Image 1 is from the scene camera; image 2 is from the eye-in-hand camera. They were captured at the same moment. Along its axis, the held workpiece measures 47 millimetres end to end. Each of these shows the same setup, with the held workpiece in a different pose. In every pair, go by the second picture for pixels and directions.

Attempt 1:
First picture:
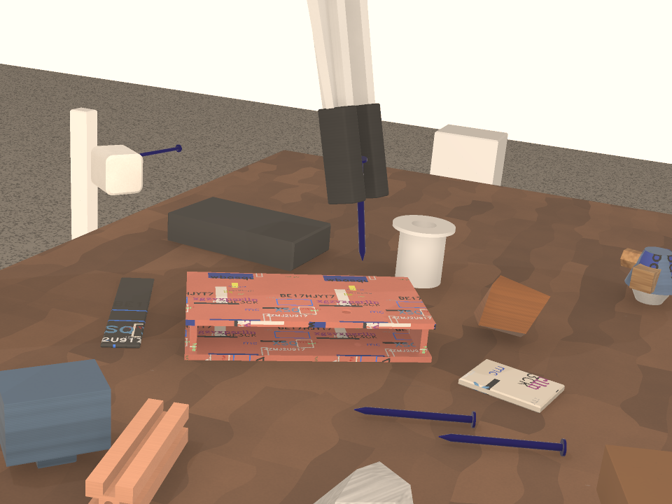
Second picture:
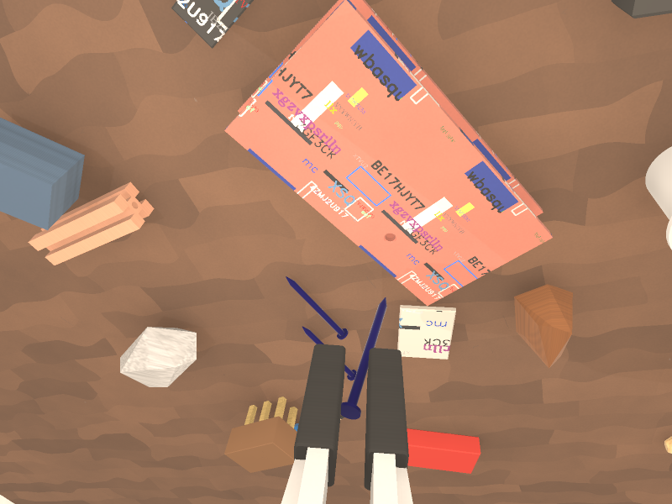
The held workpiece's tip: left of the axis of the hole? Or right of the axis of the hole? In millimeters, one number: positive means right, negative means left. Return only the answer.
-0.6

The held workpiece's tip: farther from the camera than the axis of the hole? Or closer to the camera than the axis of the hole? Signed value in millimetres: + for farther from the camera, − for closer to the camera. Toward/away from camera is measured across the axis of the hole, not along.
+6.3

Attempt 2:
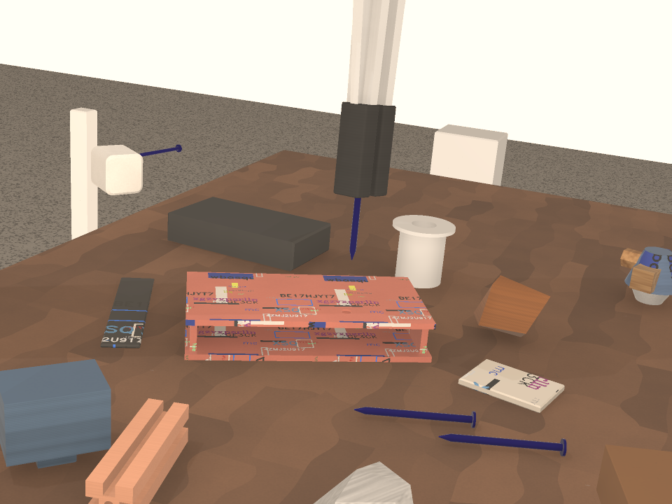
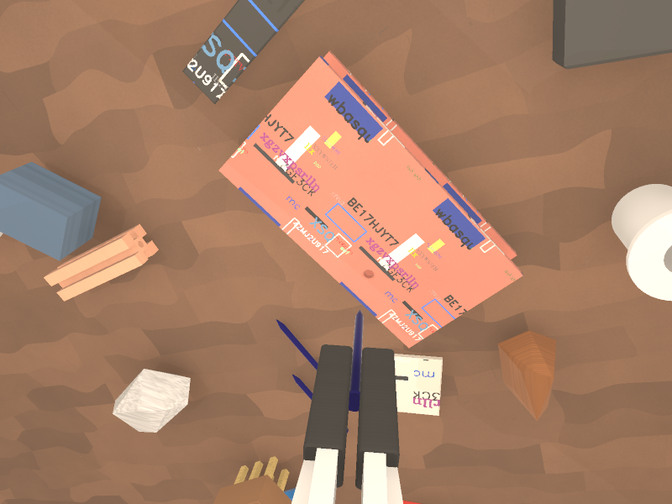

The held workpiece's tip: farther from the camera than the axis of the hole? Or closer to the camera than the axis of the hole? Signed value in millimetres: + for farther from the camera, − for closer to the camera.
+0.3

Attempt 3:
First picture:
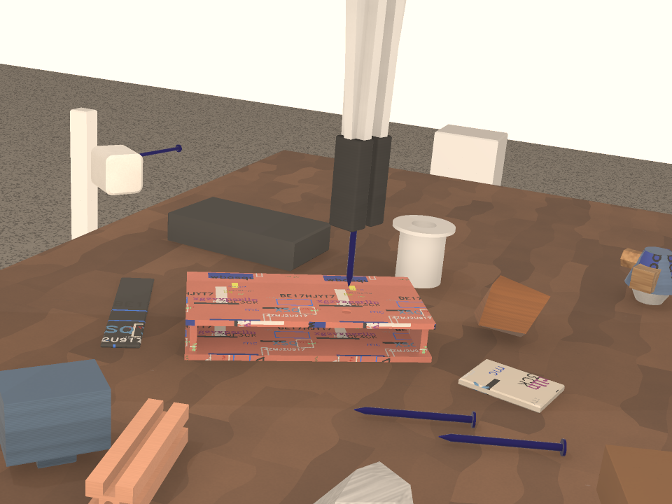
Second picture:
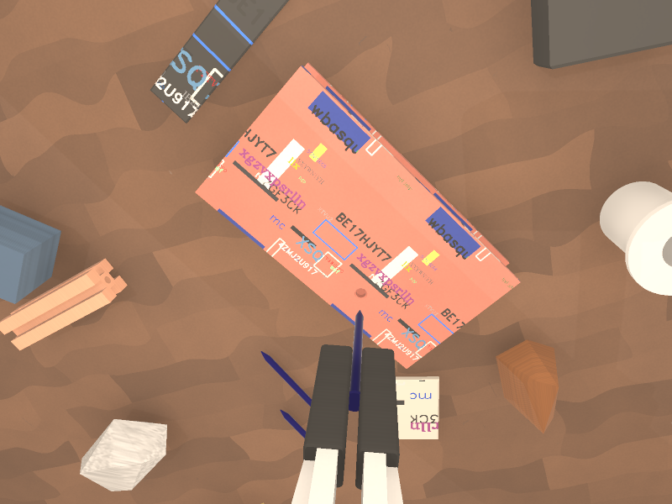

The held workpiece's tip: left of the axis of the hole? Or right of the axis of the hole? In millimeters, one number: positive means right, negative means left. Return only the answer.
0.0

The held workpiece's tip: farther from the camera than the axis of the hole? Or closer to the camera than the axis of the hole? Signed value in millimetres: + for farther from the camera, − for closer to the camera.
0.0

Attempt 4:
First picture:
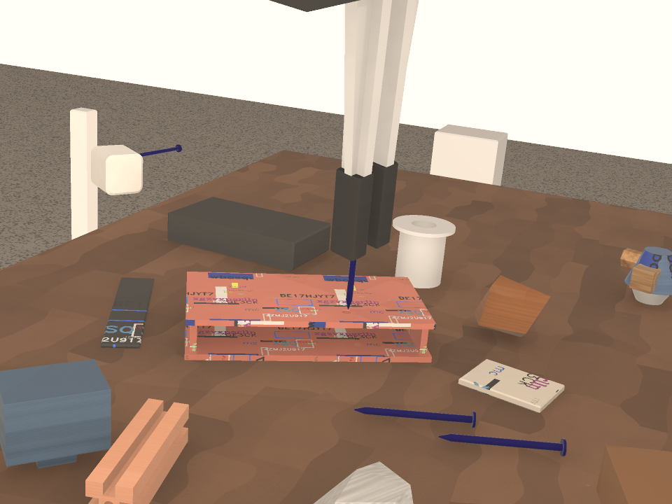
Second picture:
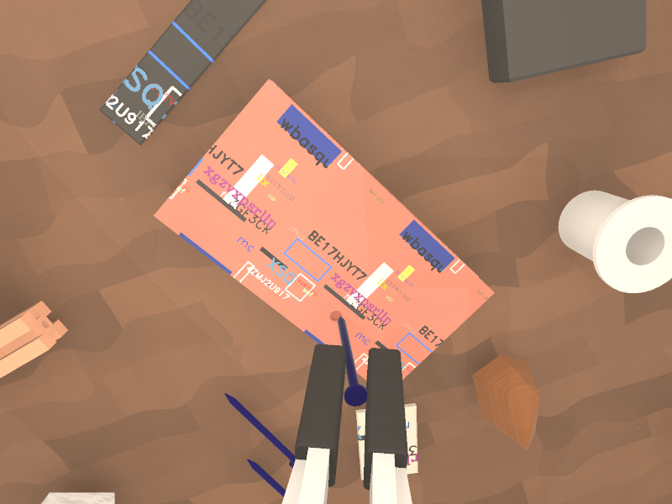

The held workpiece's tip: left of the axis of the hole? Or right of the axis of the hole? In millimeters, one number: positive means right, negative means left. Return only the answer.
+1.6

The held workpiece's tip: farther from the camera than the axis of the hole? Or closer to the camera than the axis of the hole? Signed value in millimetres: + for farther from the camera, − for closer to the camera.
-0.1
